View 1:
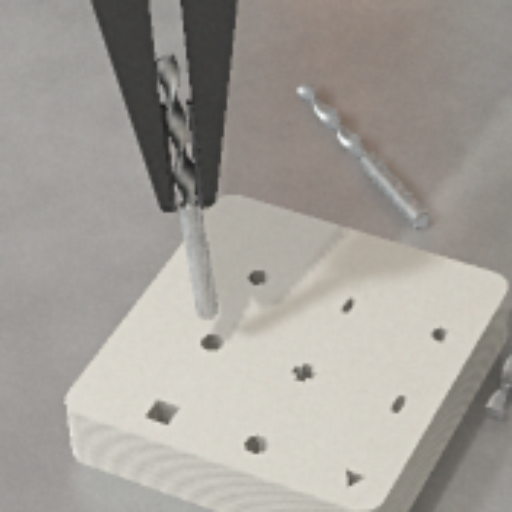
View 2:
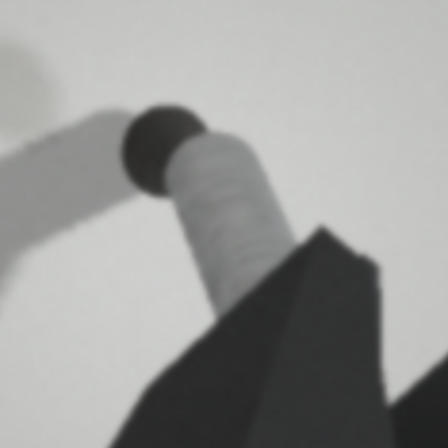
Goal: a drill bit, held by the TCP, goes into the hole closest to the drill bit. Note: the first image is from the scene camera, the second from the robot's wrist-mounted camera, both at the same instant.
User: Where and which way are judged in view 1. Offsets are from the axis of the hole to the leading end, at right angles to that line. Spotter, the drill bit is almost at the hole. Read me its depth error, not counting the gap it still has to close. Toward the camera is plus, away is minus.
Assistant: -0.8 mm
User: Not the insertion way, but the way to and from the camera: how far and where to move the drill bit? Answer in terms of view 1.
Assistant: 0.8 mm closer to the camera
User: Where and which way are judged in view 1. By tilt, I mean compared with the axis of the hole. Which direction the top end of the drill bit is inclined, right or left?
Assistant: It is inclined to the left.
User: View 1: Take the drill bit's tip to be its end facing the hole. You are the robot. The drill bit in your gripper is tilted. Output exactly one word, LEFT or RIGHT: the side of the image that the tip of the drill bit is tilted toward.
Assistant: RIGHT
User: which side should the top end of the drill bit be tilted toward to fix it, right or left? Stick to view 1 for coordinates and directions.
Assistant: right
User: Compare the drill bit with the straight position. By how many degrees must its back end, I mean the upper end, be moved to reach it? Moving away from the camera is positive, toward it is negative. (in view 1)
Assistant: -19°
